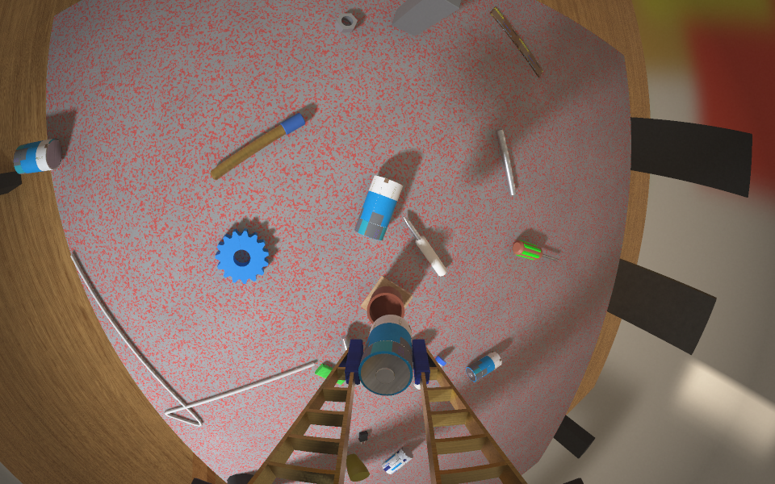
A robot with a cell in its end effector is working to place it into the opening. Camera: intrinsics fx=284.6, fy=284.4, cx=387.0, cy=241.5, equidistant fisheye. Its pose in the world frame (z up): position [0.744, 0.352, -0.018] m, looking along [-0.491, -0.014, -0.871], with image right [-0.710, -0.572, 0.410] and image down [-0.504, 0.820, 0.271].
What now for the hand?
Swing the cell's back end 3 degrees right and 7 degrees up in the image, pivoting on its tip. Move the cell 4.5 mm left and 1.6 mm up in the image. Then push it straight in.
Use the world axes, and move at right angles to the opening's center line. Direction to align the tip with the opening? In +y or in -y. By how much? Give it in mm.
+y, 1.3 mm
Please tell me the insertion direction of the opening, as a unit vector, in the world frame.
[-0.51, 0.00, -0.86]
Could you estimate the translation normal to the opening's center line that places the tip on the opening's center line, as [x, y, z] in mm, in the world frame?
[4.0, 1.3, -2.4]
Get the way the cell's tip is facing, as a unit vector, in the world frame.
[-0.49, -0.13, -0.86]
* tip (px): [391, 333]
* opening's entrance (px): [385, 311]
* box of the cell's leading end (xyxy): [370, 314, 411, 351]
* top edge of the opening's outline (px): [385, 295]
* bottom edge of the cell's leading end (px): [391, 351]
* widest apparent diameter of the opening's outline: 33 px
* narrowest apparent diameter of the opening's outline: 31 px
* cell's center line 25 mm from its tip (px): [388, 351]
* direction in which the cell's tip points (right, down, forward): [0.07, -0.10, 0.99]
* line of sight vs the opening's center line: 13 degrees
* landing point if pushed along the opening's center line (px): [391, 313]
